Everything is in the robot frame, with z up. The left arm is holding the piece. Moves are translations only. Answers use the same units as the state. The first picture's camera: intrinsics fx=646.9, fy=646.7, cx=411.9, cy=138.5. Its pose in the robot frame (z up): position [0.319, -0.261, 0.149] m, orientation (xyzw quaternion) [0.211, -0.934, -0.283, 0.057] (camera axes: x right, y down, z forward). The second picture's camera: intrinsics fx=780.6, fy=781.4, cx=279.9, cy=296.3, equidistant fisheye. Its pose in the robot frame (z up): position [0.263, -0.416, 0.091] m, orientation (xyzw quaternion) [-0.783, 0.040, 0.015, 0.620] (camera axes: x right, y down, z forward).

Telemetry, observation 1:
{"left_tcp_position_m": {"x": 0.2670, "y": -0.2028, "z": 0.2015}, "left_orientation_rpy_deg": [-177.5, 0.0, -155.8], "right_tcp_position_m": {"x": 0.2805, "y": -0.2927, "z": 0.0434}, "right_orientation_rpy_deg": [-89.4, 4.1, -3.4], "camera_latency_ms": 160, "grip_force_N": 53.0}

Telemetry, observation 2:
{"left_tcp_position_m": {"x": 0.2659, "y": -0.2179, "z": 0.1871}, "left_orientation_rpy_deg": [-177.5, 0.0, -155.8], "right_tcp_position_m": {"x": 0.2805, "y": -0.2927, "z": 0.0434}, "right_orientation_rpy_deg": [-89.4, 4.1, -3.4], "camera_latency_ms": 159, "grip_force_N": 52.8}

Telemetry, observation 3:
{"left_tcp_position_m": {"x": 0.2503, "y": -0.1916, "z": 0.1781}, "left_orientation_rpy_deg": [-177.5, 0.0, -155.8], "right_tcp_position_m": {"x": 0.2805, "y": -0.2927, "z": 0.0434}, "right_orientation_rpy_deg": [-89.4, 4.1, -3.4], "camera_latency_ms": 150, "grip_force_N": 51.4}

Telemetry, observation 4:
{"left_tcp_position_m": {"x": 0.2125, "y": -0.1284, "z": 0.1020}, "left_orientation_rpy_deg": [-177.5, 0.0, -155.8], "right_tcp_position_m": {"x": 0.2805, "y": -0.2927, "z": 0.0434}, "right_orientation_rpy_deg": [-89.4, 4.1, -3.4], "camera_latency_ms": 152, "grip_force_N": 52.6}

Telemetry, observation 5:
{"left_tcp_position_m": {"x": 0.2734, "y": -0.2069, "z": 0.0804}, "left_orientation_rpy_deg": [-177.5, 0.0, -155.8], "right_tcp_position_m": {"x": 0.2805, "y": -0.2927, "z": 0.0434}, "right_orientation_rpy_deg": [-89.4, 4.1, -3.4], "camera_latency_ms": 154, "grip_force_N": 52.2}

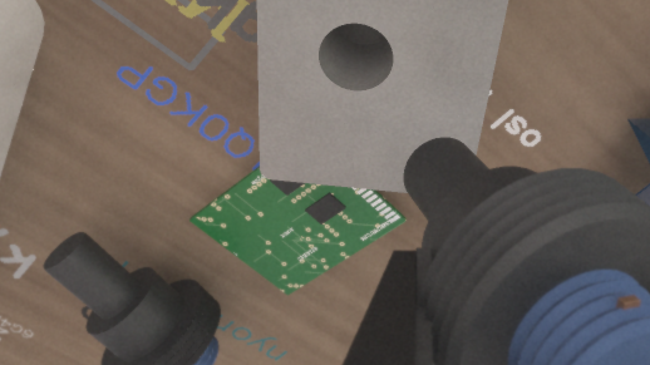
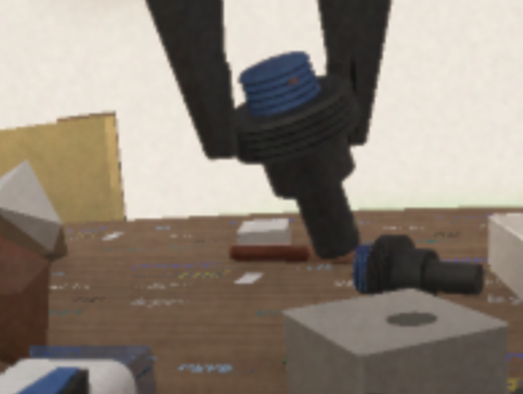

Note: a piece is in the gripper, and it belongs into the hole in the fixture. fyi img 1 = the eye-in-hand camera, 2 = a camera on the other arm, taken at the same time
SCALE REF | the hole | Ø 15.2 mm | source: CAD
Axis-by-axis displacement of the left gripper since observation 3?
{"x": 0.0231, "y": -0.0153, "z": -0.0977}
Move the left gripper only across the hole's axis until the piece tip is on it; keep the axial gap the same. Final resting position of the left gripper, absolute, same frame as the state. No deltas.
{"x": 0.2931, "y": -0.2106, "z": 0.0804}
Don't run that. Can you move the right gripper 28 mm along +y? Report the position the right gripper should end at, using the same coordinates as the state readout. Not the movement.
{"x": 0.2805, "y": -0.2647, "z": 0.0434}
